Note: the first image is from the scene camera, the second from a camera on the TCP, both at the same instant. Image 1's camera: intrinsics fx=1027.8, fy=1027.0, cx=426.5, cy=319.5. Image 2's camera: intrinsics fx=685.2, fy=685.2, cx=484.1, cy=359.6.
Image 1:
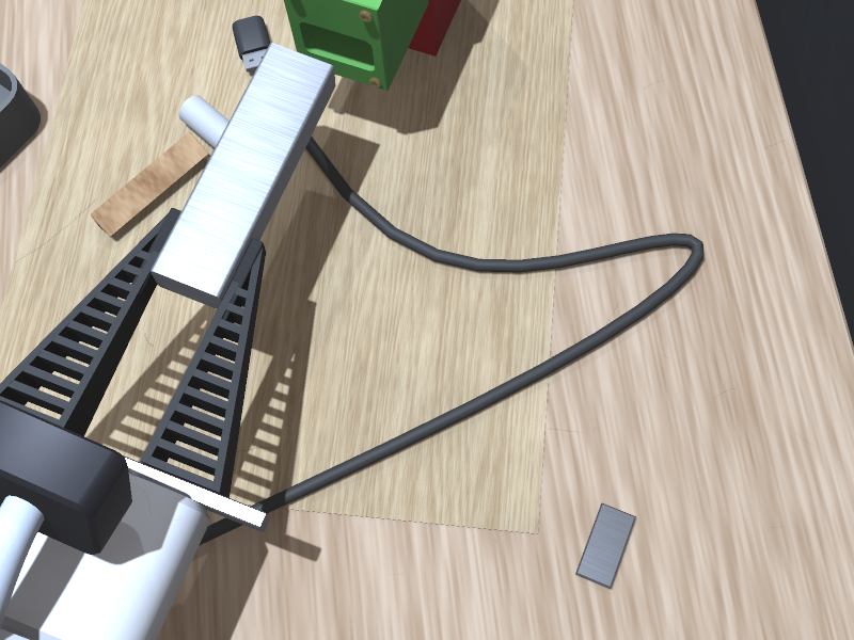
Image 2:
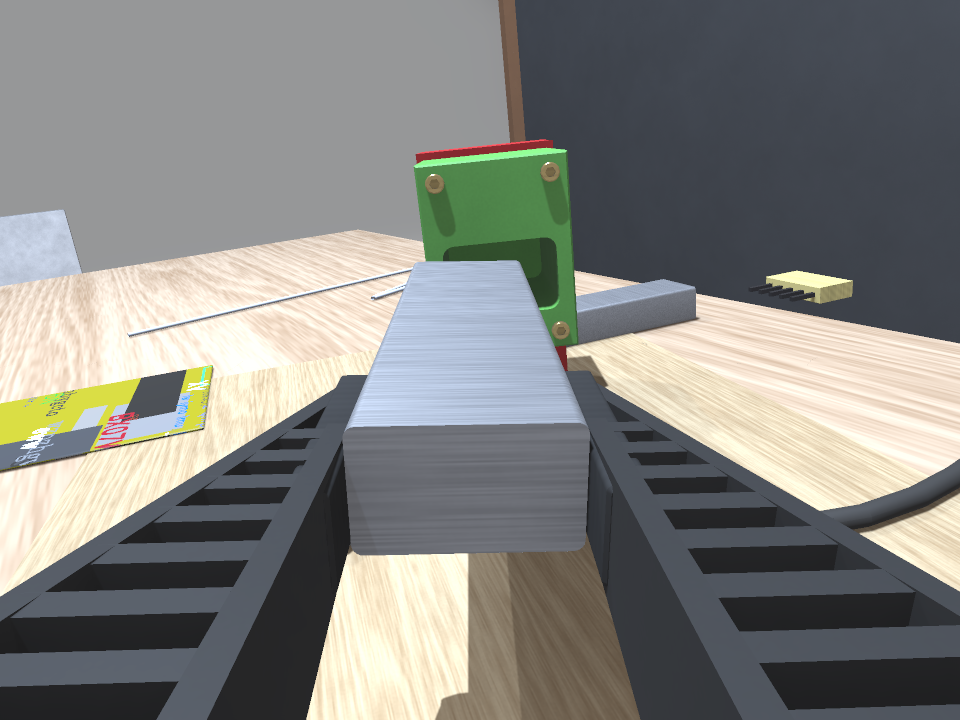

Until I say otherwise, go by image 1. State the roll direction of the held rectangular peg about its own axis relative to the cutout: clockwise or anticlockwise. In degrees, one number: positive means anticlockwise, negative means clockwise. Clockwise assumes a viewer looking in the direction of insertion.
-5
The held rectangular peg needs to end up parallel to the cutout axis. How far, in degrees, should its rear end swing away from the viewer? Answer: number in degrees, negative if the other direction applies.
0
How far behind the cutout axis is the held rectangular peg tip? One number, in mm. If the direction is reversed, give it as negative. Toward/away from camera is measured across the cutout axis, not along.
4.2
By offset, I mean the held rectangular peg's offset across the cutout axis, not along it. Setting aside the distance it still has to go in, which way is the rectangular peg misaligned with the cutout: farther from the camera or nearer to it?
Farther
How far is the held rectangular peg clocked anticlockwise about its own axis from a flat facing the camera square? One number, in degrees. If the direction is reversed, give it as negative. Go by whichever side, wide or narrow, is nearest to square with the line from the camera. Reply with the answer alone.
18
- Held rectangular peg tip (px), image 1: (303, 65)
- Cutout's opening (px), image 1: (337, 47)
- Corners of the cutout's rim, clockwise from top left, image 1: (298, 20), (371, 42), (375, 72), (305, 51)
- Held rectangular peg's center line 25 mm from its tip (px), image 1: (279, 111)
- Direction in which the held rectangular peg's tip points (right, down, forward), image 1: [0.37, -0.87, 0.32]
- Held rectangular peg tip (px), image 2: (467, 292)
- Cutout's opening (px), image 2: (502, 278)
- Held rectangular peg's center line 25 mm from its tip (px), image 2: (467, 314)
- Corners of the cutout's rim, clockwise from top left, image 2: (441, 248), (555, 236), (560, 308), (450, 319)
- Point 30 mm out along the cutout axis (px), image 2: (508, 300)
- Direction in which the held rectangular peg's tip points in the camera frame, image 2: [-0.02, -0.31, 0.95]
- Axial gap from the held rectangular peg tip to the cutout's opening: 13.7 mm
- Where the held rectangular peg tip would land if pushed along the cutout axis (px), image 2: (467, 283)
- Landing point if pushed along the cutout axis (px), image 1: (315, 40)
